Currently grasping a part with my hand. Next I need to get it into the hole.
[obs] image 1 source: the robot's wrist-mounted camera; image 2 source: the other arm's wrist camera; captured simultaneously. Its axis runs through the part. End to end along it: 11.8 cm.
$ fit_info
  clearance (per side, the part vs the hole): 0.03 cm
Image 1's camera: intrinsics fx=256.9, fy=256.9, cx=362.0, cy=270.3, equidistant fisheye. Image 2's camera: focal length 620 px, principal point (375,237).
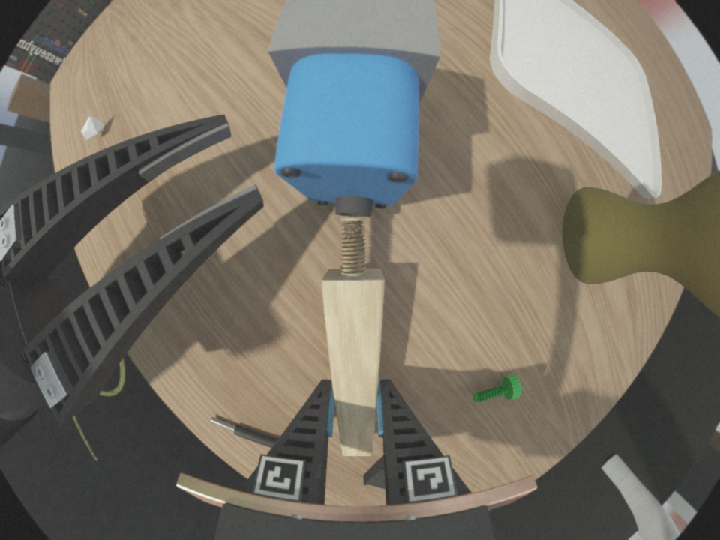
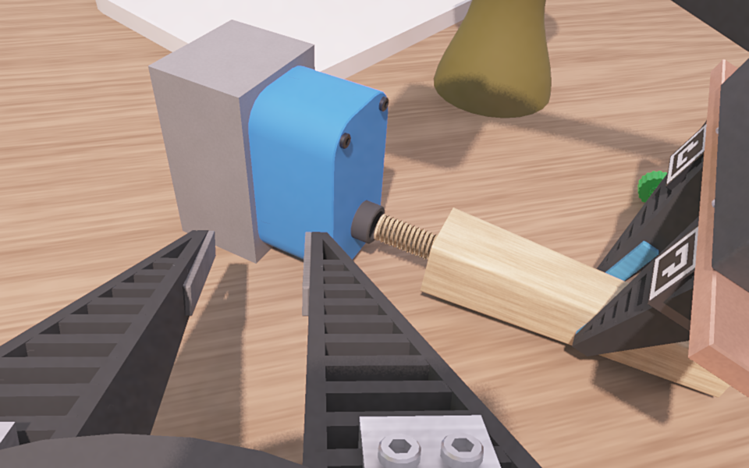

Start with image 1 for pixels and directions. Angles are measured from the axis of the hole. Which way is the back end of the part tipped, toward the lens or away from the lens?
Away from the lens

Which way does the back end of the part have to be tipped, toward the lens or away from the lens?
Toward the lens

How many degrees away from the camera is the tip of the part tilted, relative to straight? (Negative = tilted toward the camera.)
-4°

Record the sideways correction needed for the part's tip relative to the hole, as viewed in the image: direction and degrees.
Right, 4°

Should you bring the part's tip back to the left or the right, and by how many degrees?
The right, 4°

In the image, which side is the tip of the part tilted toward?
Left
